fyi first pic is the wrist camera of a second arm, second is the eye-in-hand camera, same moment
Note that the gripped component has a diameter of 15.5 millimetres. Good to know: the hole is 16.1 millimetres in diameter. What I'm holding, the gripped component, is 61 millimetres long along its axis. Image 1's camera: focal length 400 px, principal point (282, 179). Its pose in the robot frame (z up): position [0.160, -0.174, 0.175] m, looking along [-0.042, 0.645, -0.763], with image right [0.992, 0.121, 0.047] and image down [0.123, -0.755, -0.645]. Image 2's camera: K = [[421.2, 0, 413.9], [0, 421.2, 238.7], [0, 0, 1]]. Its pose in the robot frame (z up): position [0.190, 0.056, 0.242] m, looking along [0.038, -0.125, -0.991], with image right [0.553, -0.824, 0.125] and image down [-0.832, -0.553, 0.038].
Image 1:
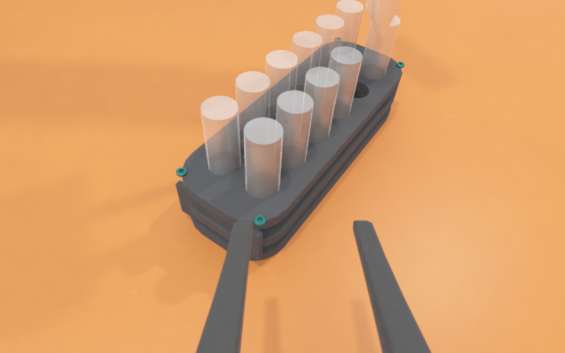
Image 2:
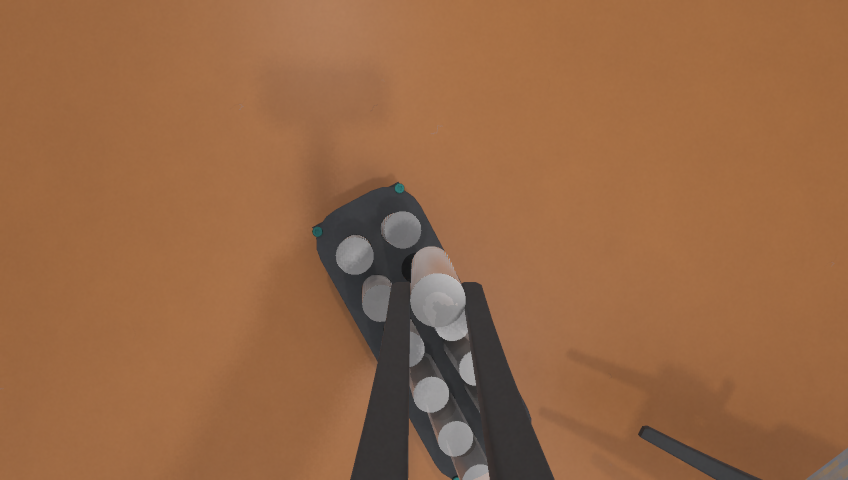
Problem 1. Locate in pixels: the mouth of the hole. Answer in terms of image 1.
(355, 89)
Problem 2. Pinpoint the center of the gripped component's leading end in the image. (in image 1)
(379, 35)
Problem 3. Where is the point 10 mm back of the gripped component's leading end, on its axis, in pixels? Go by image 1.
(381, 16)
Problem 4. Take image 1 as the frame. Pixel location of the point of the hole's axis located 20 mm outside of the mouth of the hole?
(362, 59)
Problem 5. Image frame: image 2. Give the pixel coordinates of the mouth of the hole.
(417, 268)
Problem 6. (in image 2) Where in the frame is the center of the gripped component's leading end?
(429, 259)
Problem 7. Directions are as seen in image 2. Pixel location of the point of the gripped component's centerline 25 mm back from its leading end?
(432, 272)
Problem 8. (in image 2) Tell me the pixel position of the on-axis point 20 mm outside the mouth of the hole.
(423, 273)
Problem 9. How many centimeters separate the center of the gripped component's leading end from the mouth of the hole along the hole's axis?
3.29 cm
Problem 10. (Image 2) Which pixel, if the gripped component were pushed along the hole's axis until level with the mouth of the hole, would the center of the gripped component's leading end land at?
(419, 253)
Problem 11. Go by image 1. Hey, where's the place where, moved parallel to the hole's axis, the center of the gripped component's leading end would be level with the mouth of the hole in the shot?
(366, 87)
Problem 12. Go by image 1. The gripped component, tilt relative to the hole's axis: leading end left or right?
Right
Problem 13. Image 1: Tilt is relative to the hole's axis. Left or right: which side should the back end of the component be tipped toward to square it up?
Right
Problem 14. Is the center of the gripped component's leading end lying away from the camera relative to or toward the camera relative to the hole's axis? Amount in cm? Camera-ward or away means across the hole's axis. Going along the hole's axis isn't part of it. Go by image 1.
Away, 0.43 cm
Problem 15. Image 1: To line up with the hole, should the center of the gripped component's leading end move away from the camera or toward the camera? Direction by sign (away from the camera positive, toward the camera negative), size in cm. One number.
-0.43
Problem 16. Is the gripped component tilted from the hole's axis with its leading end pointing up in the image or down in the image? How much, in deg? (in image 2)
Up, 6 degrees
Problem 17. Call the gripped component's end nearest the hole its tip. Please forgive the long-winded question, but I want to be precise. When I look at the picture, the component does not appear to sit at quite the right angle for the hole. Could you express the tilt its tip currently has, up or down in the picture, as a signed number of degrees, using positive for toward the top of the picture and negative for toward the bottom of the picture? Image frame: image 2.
+6°
